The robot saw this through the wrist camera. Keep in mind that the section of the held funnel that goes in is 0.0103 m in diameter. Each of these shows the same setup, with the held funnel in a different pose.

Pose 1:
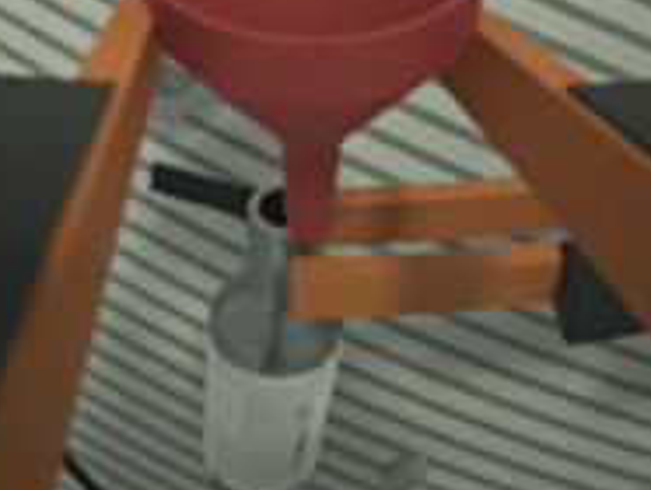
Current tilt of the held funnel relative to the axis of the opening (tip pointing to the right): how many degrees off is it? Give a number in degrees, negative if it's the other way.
4
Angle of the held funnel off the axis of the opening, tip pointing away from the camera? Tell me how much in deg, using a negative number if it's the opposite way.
9
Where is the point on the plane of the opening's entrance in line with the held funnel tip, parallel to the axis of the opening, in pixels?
[308, 236]

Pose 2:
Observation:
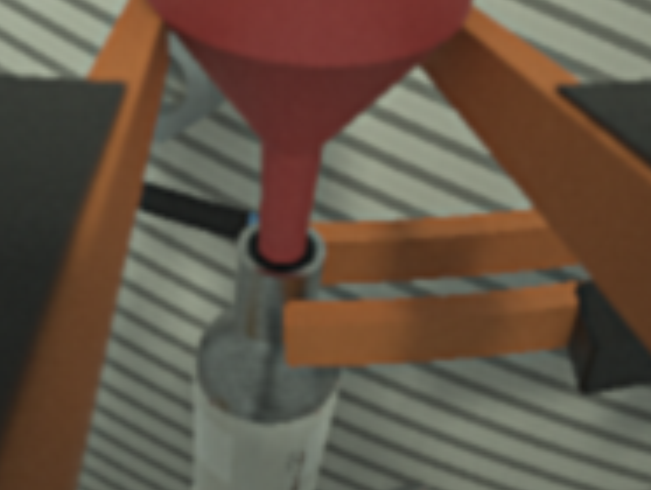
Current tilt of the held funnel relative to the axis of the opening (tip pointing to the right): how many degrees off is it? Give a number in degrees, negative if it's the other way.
0
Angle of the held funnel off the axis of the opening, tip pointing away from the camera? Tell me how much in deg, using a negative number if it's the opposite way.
0
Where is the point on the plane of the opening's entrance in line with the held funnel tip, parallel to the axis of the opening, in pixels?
[281, 247]

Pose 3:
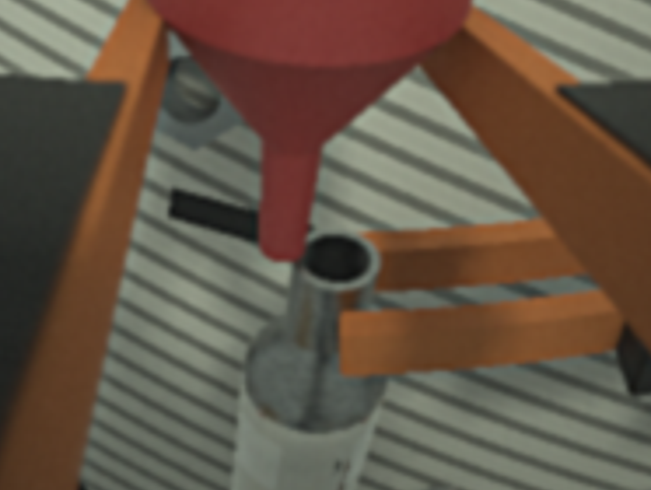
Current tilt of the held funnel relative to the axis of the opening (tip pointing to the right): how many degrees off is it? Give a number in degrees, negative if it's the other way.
0
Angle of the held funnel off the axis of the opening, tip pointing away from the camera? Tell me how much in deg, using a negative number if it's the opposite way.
0
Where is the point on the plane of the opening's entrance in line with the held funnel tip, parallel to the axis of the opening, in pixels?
[281, 251]

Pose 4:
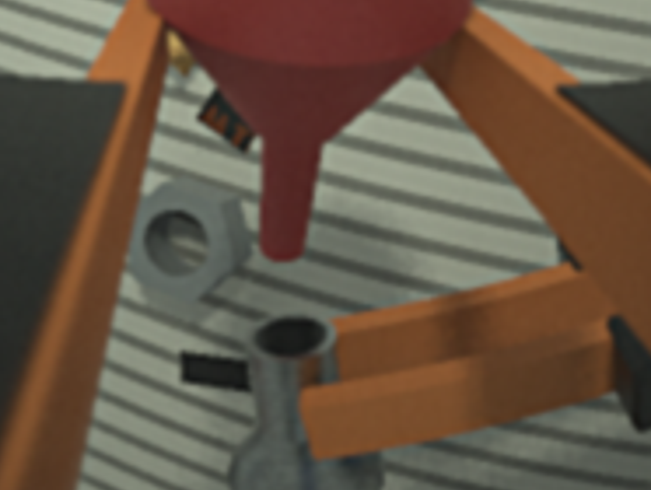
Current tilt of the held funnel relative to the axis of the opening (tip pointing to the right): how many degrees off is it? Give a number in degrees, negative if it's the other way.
-9
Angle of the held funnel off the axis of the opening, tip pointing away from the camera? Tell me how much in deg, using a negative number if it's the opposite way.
18
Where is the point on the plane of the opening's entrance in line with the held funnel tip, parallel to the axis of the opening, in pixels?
[288, 303]

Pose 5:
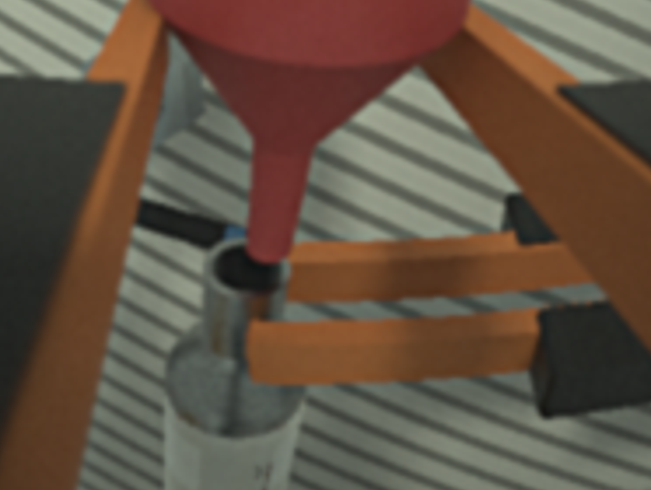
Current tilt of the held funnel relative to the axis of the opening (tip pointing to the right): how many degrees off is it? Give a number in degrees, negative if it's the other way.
-1
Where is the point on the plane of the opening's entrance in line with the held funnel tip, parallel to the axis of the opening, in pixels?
[266, 266]

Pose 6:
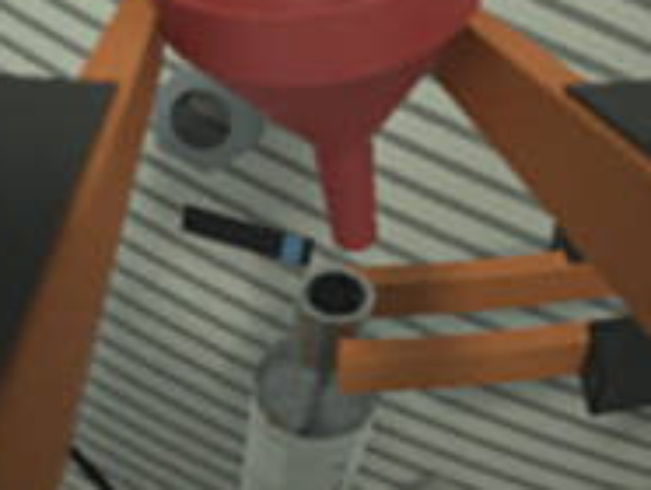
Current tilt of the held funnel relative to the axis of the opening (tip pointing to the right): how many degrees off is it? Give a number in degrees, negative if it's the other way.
12
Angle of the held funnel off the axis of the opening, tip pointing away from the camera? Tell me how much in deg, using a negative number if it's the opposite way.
4
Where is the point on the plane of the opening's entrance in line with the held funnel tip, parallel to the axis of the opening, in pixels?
[339, 315]

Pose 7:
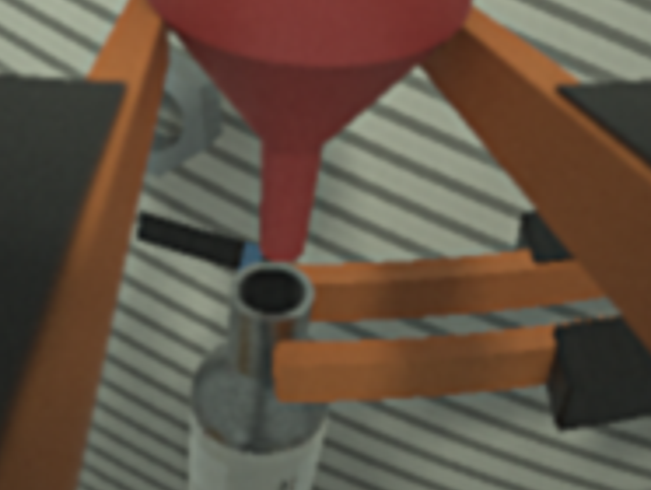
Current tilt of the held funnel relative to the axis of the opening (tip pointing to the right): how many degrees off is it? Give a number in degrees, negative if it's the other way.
0
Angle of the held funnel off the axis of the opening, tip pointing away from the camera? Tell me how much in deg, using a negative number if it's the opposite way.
1
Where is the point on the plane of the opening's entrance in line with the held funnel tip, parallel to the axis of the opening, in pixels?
[277, 290]

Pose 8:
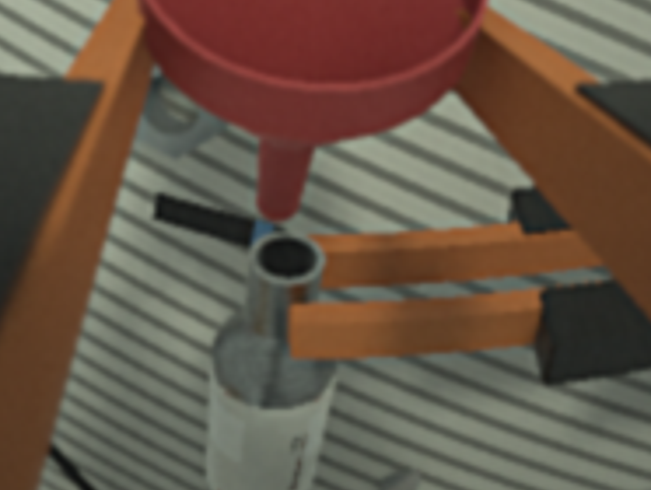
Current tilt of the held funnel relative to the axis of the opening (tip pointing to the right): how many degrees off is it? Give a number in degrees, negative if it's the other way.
-2
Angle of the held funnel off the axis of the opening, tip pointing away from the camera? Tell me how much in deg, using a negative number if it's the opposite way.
16
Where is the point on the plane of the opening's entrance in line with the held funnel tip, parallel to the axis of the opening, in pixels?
[271, 269]
